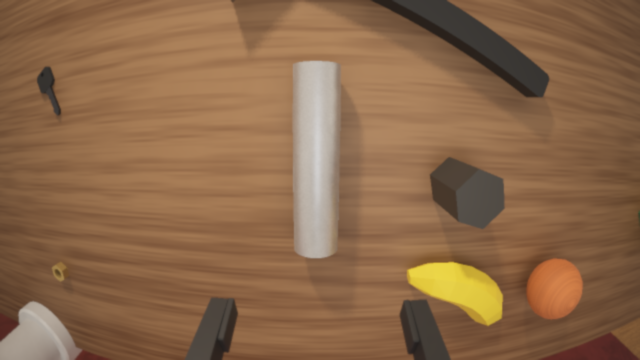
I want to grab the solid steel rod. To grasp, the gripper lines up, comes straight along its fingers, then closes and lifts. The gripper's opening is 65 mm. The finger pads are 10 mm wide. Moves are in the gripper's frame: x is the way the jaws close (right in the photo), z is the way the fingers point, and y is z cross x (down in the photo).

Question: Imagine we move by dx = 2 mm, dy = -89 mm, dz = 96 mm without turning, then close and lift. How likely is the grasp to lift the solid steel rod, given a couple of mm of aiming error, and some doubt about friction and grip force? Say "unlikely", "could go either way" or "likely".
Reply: unlikely
